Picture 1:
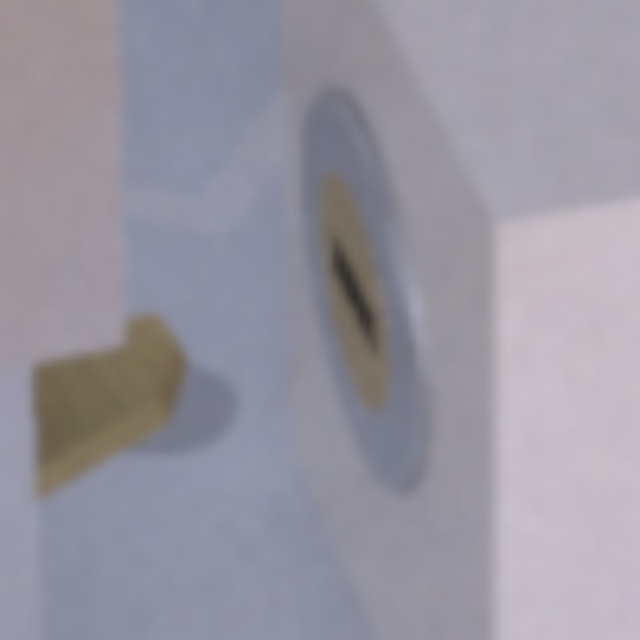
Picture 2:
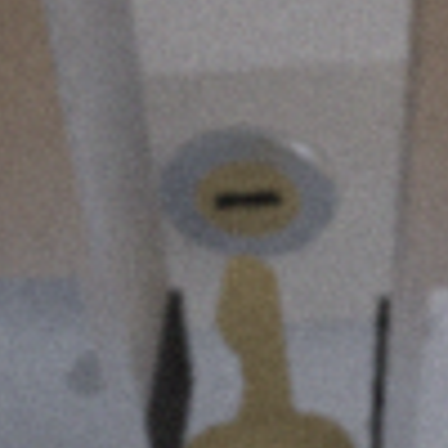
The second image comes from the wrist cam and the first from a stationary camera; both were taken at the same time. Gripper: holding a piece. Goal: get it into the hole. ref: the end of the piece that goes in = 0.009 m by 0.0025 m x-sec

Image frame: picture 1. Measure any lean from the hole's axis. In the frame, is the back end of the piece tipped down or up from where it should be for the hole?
down

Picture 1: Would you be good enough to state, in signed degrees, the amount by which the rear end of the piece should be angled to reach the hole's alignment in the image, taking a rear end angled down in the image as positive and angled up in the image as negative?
-20°

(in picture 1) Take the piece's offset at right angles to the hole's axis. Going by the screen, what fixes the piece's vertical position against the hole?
Bring it higher

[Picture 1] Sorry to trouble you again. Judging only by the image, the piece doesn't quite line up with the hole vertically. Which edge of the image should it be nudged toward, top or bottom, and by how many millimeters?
Top, 0.6 mm
